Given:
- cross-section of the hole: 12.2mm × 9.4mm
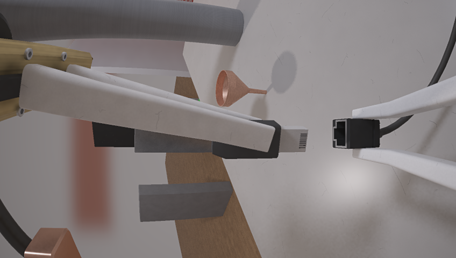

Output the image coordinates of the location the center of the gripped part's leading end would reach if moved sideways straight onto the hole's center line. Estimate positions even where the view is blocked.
(315, 133)
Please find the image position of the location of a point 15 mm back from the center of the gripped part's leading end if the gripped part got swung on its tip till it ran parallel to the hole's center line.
(277, 139)
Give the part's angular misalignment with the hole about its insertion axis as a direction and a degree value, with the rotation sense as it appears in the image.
clockwise 16 deg
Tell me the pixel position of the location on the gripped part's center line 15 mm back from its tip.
(276, 138)
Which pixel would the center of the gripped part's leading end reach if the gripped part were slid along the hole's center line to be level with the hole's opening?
(329, 138)
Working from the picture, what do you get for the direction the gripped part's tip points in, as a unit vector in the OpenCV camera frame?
[0.99, 0.01, 0.13]
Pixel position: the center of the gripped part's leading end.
(304, 138)
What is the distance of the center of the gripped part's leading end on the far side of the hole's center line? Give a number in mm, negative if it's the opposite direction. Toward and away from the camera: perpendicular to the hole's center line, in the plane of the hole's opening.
10
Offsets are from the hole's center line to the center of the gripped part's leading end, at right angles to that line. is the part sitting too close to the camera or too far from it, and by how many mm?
too far from the camera, 10 mm
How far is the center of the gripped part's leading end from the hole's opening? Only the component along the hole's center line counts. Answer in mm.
16 mm
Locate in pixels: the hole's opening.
(341, 133)
